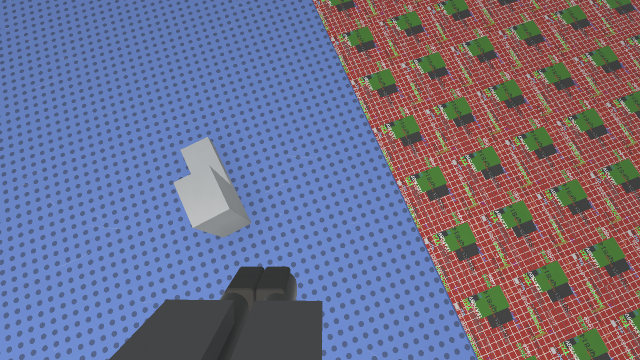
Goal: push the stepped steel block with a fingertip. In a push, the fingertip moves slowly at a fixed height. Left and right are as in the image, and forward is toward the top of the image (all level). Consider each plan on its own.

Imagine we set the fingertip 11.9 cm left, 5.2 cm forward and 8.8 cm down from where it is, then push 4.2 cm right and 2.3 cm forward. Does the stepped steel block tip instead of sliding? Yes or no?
Yes

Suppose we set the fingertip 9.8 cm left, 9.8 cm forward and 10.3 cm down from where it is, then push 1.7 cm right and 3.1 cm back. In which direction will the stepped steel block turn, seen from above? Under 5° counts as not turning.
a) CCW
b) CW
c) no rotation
a

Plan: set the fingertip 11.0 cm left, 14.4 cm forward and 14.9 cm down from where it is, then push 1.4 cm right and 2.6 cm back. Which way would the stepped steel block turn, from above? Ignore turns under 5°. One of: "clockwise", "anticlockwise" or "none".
none

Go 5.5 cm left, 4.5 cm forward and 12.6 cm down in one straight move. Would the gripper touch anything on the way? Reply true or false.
true

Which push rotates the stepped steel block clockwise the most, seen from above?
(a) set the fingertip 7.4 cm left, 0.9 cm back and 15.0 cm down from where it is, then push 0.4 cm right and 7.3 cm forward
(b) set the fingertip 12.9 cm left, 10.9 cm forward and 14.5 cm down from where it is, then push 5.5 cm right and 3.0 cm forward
(b)

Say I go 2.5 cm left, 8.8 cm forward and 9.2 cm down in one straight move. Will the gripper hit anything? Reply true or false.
false

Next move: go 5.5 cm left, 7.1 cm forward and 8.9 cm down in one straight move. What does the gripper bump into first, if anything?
The stepped steel block

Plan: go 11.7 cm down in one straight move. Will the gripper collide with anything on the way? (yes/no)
no
